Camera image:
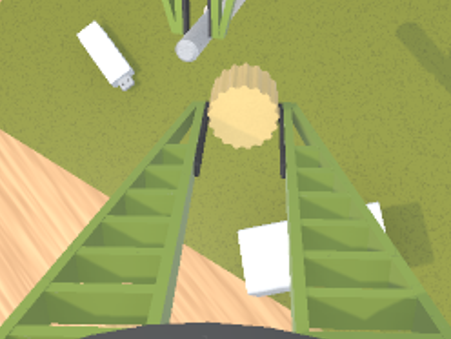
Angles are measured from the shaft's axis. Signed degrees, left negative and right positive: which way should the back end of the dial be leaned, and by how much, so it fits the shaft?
-12.4°
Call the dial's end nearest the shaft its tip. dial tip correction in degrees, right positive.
12.4
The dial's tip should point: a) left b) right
b
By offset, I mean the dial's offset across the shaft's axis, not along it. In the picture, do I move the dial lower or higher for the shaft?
Move it higher in the picture.
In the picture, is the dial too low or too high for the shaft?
It's too low in the picture.
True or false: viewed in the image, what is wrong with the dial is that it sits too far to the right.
True
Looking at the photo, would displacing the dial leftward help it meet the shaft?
Yes
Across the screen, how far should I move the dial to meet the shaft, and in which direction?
19.5 mm to the left
